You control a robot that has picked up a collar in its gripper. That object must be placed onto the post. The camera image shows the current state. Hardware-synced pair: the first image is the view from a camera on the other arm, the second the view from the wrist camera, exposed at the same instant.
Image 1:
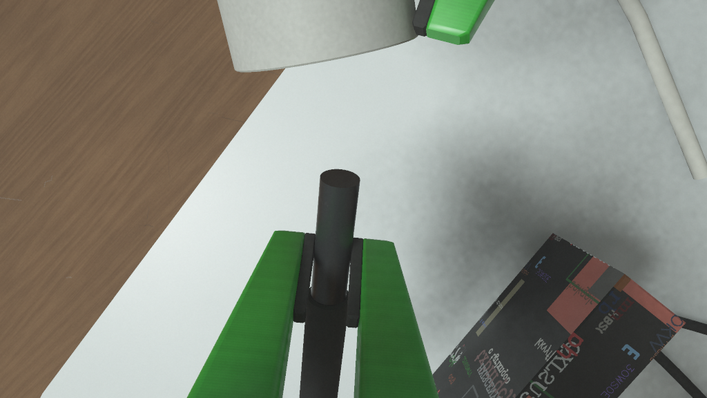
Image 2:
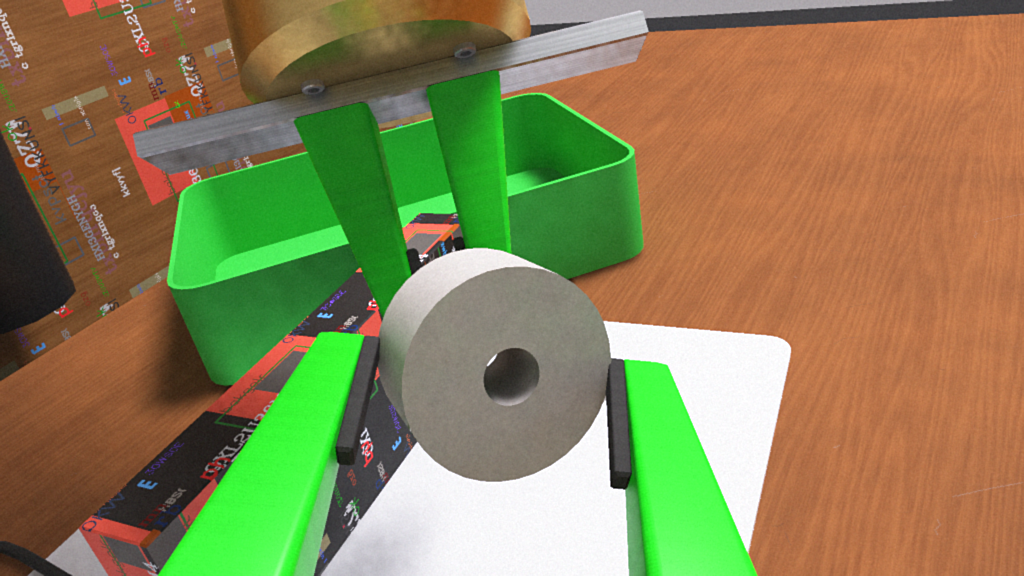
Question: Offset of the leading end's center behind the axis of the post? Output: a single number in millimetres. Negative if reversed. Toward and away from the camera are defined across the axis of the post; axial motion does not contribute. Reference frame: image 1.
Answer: -2.5

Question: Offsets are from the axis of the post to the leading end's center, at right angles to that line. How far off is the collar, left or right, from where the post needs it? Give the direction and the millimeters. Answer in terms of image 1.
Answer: 4.6 mm left

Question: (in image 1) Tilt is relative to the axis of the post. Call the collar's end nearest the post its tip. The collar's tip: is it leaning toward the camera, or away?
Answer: toward

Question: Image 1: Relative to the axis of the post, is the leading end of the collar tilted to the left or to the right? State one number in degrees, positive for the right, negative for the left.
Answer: +16

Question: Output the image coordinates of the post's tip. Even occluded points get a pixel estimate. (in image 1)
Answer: [340, 178]

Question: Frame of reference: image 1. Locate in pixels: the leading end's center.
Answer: [326, 52]

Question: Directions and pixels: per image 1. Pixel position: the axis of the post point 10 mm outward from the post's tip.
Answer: [344, 133]

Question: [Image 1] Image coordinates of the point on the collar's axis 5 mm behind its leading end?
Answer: [321, 22]

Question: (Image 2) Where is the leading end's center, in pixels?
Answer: [474, 345]

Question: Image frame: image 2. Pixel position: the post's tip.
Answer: [453, 337]

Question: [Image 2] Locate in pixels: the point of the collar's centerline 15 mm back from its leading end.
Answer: [506, 372]

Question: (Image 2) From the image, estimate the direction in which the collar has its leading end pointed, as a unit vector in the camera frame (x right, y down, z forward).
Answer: [-0.37, -0.20, 0.91]

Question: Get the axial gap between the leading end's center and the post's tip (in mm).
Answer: 26.1 mm

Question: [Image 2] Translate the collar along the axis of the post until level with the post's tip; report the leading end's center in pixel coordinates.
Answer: [472, 319]

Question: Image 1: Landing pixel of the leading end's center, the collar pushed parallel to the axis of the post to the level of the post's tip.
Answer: [316, 181]

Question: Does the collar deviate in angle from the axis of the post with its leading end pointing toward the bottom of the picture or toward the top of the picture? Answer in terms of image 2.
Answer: up

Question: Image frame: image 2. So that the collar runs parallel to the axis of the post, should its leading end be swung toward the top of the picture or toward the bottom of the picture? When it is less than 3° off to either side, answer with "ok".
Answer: down
